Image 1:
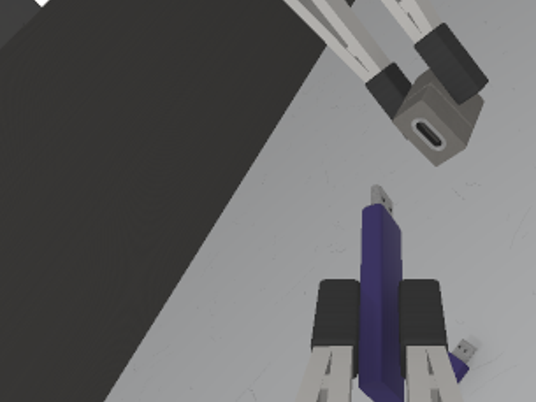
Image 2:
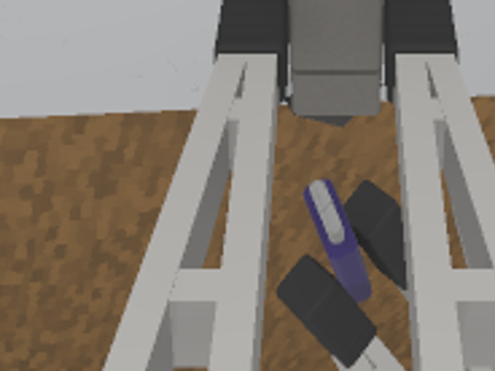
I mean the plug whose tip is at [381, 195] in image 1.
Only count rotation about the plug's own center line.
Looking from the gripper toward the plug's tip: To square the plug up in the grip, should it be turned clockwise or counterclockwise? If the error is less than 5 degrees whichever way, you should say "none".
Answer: Clockwise
